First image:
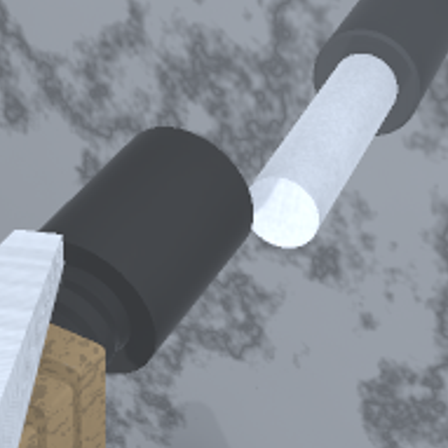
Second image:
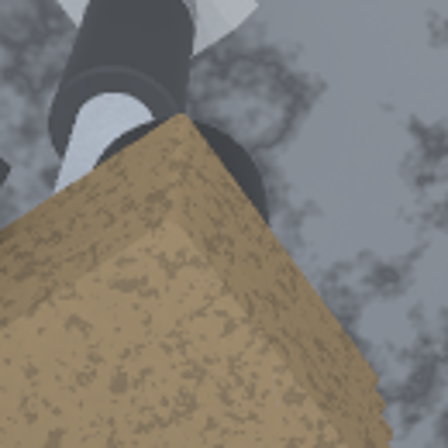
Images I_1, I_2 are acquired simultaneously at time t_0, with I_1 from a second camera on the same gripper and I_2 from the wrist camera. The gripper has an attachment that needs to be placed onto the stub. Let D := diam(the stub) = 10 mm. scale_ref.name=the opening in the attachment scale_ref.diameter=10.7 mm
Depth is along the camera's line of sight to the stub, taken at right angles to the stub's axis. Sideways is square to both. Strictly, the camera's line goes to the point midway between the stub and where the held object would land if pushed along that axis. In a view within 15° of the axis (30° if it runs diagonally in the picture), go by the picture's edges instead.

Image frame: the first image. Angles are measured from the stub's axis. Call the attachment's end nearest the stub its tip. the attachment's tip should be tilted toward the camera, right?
no
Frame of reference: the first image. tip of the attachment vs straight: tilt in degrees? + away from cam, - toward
-7°
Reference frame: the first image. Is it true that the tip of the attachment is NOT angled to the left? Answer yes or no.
yes
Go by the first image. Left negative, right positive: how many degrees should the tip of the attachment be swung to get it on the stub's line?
-3°
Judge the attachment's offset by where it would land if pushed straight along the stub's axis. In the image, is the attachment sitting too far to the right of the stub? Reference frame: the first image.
No
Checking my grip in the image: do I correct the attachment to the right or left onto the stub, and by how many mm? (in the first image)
Right, 10.6 mm
